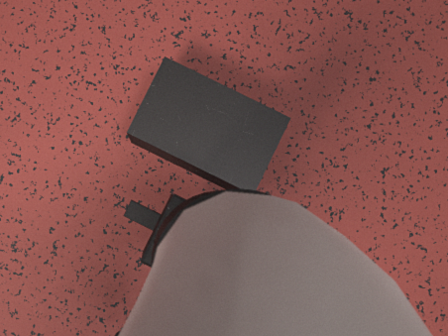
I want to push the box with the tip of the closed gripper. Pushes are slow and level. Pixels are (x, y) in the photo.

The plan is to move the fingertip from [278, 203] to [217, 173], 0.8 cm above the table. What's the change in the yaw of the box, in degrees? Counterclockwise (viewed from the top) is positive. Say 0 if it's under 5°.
-13
